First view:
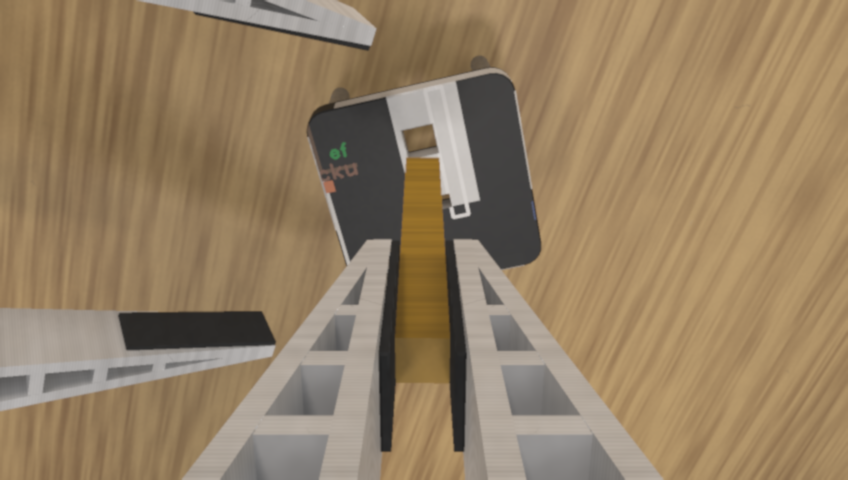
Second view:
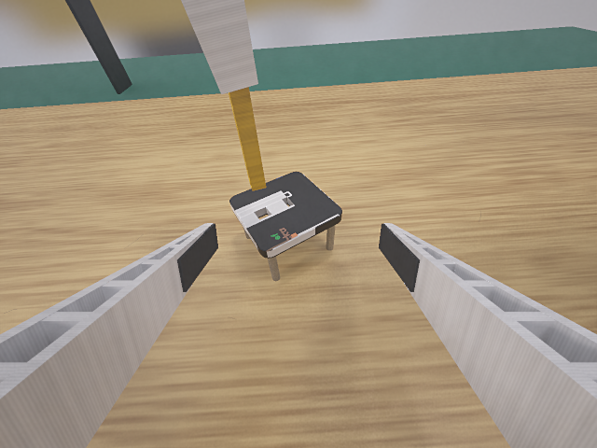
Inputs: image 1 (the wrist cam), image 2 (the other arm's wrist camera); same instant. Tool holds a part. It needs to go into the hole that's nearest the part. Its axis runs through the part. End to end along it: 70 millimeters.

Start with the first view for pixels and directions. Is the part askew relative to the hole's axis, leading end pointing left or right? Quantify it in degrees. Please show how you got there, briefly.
Leading end at [422, 173]
50 mm back along its center line: [422, 285]
If it were straight, that would be at [430, 284]
The difference has a component of 7.6 px left
At about 6.36 px/mm, that's 7.6 / 6.36 = 1.2 mm
Its rear end leans asin(1.2 / 50) = 1° that way, so its leading end points right
=> 1 degree right
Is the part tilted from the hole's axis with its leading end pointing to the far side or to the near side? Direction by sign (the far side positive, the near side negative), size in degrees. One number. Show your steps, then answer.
Leading end at [422, 173]
50 mm back along its center line: [422, 285]
If it were straight, that would be at [430, 284]
The difference has a component of 1.0 px to the far side
At about 5.58 px/mm, that's 1.0 / 5.58 = 0.2 mm
Its rear end leans asin(0.2 / 50) = 0° that way
=> 0
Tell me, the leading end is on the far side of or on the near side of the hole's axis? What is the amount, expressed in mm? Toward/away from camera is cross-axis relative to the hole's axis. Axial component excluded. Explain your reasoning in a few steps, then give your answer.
The first view: leading end at [422, 173], hole at [420, 142]
The second view: leading end at [257, 185], hole at [262, 212]
Let g be the gap along the axis, d the offset away from the first view's camera, and s the offset to the right in the first view
s ≈ 0.1 mm
In the first view it looks 6.7 mm out along the axis: 0.31 g + 0.95 d = 6.7
In the second view it looks 14.4 mm out along the axis: 0.73 g + 0.1 d + 0.68 s = 14.4
Solving: g = 19.5 mm, d = 0.7 mm
=> 0.7 mm to the far side
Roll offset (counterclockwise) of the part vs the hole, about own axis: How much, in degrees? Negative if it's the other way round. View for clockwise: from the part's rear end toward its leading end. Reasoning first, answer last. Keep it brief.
Across its leading end, its midline runs from [406, 173] to [439, 173]
Matched to the hole, that would run from [406, 176] to [438, 169]
So it's rolled about 13° clockwise
=> -13
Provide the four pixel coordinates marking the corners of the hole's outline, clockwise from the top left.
[401, 130], [432, 124], [439, 153], [408, 160]
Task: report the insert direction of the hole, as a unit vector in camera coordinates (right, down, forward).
[-0.02, -0.43, 0.90]
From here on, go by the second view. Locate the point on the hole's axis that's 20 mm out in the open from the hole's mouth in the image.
[256, 184]
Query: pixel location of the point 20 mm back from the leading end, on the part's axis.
[250, 150]
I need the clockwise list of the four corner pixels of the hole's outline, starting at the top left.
[253, 211], [265, 206], [271, 214], [259, 219]
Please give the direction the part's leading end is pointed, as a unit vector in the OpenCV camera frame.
[0.04, 0.67, 0.75]
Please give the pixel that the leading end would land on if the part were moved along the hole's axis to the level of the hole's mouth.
[263, 212]
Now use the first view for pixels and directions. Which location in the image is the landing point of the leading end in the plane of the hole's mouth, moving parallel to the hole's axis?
[420, 144]
